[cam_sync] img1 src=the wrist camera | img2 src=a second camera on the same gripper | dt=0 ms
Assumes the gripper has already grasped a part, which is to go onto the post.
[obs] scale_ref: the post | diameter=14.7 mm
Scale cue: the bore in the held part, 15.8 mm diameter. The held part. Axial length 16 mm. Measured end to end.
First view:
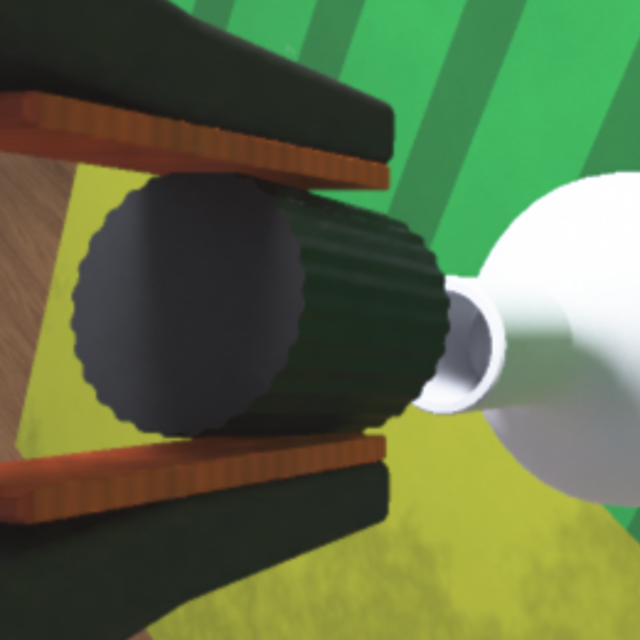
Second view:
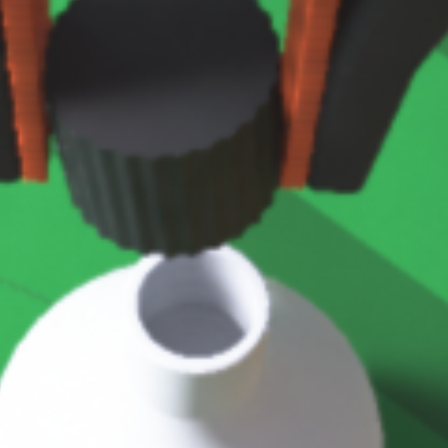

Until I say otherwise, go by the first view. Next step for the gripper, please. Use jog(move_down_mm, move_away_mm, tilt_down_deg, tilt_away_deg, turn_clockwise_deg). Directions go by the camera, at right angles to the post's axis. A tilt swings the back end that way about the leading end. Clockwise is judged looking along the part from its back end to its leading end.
jog(2.5, 5.1, 6, 2, 0)
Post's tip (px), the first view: (442, 345)
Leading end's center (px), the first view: (349, 321)
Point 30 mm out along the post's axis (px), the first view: (167, 354)
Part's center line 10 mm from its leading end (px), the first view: (251, 308)
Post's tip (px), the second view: (196, 303)
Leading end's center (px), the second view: (174, 163)
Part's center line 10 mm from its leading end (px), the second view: (165, 97)
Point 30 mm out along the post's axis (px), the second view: (208, 140)
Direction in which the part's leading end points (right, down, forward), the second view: [0.05, 0.50, 0.87]
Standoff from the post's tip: 17.9 mm
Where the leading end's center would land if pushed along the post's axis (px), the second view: (171, 257)
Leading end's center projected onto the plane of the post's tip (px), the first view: (484, 321)
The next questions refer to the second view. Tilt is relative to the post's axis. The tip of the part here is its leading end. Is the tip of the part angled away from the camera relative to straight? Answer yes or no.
no
